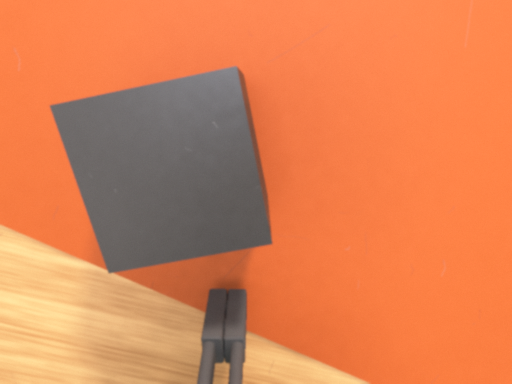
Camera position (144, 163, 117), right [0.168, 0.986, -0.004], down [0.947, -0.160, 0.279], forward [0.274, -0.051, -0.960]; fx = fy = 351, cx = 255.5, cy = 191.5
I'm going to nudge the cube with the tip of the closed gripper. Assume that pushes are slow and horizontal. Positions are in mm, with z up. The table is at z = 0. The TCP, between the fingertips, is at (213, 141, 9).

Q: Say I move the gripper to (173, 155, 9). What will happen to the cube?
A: It slides, and turns counterclockwise by about 20° (seen from above).

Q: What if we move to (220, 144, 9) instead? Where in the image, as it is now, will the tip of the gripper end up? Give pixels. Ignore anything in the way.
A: (241, 315)
